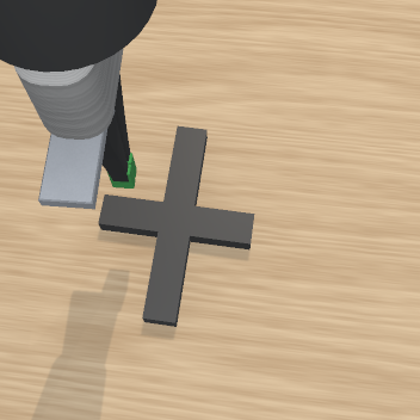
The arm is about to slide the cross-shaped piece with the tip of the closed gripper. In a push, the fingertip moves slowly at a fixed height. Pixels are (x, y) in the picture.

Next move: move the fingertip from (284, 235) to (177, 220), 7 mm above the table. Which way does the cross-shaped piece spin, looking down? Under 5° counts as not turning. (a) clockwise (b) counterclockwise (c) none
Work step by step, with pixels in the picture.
In the picture, it goes mostly left.
The center of mass is at (176, 221).
The push's line passes through the center of mass.
Pushing left, through the center of mass, slides it with almost no turn.
Answer: c
